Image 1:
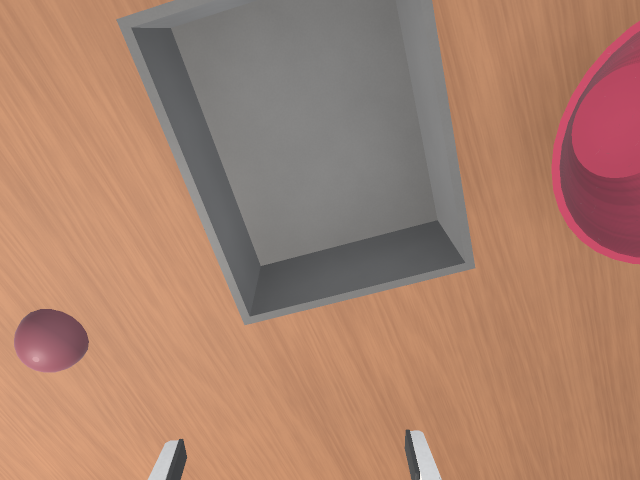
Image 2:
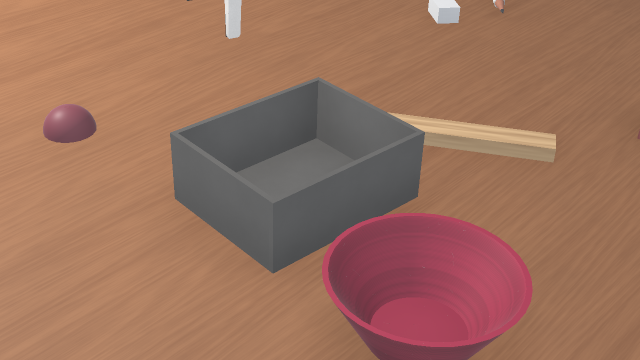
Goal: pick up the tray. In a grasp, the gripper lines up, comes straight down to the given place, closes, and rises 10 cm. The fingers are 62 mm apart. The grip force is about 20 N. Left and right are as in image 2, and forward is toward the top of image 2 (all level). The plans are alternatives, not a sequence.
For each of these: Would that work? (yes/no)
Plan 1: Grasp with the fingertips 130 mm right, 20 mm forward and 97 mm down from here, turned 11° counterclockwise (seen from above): yes
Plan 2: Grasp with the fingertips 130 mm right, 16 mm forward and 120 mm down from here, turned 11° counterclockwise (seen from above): yes
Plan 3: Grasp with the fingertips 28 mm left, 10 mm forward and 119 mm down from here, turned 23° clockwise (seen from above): no
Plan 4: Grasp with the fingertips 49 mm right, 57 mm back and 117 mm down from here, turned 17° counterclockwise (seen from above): yes
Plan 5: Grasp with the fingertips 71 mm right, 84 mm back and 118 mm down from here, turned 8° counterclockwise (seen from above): no
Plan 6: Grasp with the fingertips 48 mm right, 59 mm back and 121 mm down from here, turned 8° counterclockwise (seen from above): yes
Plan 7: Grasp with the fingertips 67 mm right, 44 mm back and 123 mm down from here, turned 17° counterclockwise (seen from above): yes
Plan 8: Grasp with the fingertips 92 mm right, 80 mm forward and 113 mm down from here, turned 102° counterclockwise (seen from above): yes
